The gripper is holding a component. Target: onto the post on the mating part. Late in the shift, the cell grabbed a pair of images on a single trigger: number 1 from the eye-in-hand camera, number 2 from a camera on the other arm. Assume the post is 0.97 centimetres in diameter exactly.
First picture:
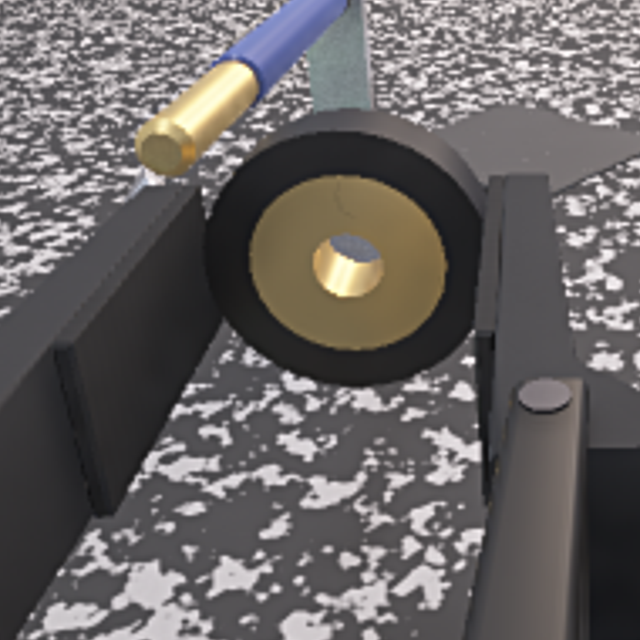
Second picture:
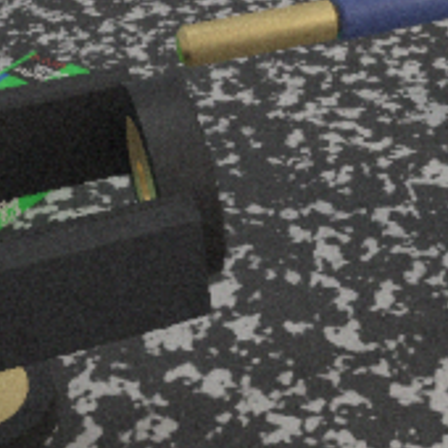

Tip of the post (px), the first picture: x=161, y=152
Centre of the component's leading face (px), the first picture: x=360, y=234
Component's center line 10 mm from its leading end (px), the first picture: x=348, y=264
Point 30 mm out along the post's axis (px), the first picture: x=73, y=233
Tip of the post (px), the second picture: x=178, y=48
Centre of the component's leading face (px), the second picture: x=194, y=173
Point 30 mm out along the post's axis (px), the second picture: x=46, y=73
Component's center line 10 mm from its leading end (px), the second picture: x=146, y=184
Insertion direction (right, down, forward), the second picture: [0.95, -0.17, 0.27]
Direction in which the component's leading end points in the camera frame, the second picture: [0.94, -0.19, 0.28]
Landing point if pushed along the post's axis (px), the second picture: x=221, y=167
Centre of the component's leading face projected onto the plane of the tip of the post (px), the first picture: x=366, y=219
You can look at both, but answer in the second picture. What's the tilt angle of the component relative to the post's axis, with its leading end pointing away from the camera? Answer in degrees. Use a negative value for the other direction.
1
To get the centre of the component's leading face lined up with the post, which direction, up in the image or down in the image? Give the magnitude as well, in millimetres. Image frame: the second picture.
Up, 26.6 mm
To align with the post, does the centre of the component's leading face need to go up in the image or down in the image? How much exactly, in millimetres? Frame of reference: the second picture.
Up, 26.6 mm
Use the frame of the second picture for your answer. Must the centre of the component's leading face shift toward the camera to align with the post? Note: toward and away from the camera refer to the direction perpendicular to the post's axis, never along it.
No
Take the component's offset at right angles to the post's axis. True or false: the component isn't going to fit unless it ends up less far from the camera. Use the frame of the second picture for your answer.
False
